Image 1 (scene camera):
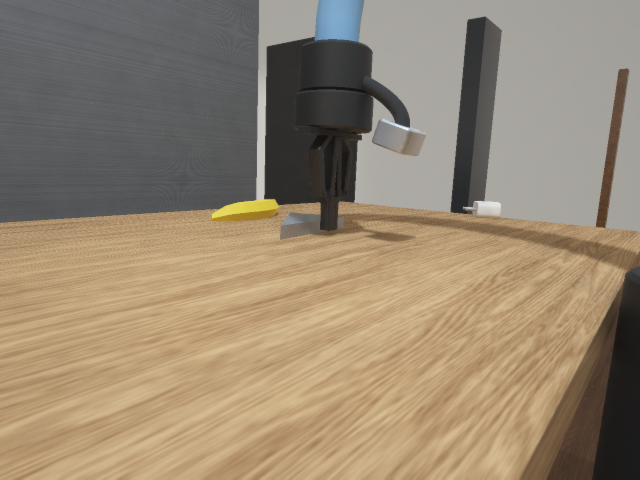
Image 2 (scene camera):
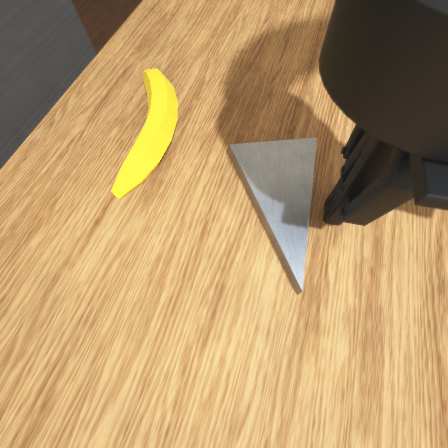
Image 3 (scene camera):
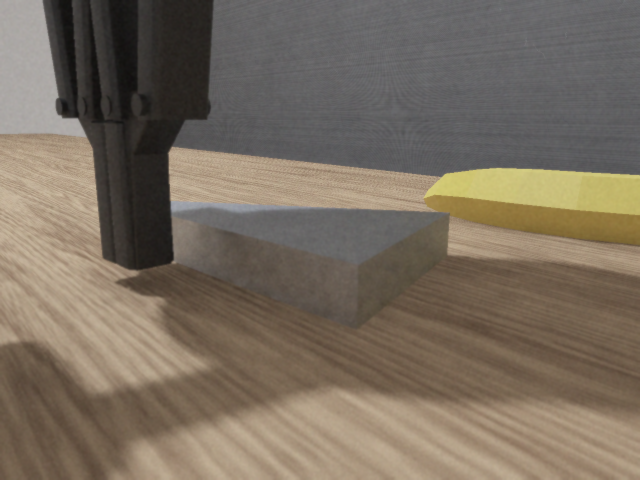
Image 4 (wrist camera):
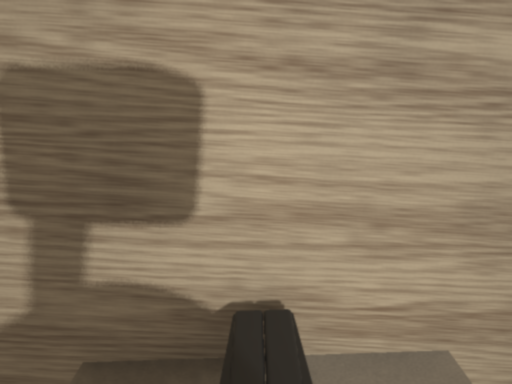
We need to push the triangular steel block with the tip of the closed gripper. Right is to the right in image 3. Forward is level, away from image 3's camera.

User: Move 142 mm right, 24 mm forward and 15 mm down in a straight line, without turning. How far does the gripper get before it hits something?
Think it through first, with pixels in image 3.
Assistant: Path of the gripper's tip: (138, 260) to (618, 287)
Height above the table: 6 mm to -8 mm
After 15 mm, a finger hits the triangular steel block at (217, 259).
Answer: About 15 mm
